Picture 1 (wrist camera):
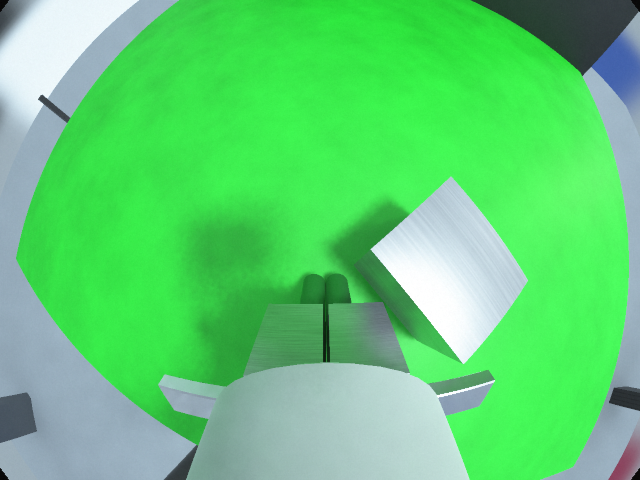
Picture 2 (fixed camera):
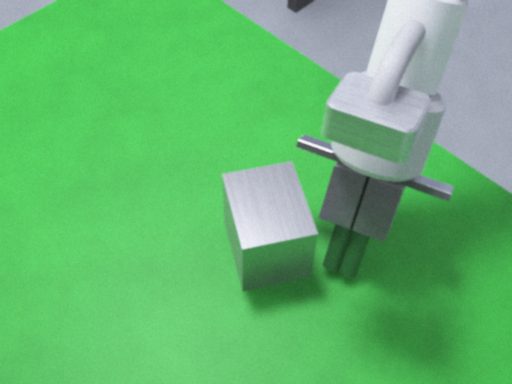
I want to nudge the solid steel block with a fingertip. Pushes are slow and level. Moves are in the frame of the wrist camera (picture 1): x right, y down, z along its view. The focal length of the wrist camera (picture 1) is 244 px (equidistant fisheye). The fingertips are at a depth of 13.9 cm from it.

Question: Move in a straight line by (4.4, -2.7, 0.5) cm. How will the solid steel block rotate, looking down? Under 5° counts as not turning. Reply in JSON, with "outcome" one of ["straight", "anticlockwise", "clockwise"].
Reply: {"outcome": "clockwise"}
